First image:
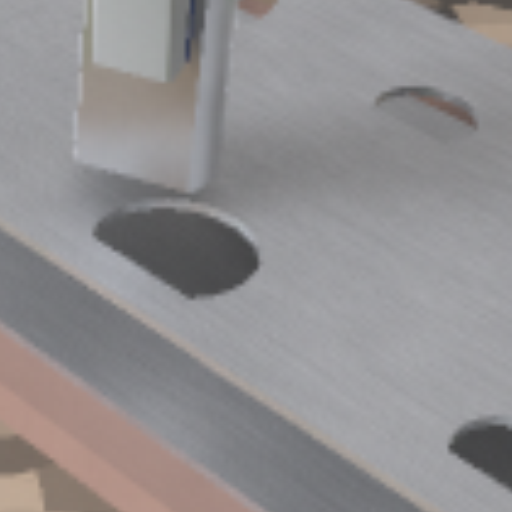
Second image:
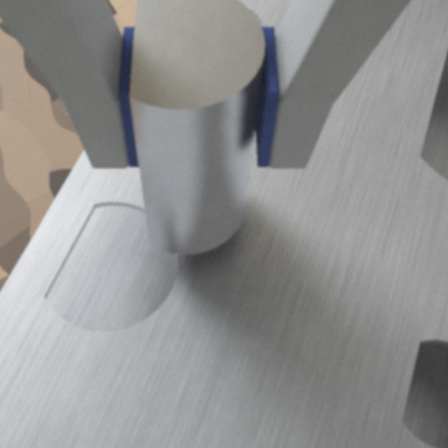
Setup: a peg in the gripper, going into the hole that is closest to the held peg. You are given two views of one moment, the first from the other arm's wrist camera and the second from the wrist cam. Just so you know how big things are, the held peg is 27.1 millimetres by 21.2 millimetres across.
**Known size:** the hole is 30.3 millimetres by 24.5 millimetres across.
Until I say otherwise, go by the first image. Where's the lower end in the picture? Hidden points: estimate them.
(147, 156)
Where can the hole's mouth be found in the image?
(175, 247)
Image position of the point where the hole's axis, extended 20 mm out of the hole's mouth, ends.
(185, 153)
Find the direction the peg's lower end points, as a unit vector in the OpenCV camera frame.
[-0.05, 0.86, 0.51]
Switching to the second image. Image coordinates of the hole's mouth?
(108, 263)
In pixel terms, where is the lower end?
(186, 198)
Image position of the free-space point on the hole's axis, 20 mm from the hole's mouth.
(98, 220)
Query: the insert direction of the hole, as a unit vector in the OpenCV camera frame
[-0.01, 0.57, 0.82]
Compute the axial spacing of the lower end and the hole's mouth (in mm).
6
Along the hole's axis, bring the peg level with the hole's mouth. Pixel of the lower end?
(186, 210)
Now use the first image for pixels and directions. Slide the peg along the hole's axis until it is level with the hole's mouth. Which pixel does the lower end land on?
(144, 181)
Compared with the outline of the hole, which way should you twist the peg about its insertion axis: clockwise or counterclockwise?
Twist it clockwise.
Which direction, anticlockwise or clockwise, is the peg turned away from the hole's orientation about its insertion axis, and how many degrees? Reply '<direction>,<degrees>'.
anticlockwise,22
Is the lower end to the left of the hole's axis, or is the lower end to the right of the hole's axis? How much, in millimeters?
7 mm left
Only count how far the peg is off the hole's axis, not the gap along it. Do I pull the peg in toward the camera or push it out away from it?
Pull it in toward the camera, 20 mm.
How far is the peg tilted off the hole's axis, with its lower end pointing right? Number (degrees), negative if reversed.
0
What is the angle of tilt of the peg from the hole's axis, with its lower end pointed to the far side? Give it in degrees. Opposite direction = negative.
0
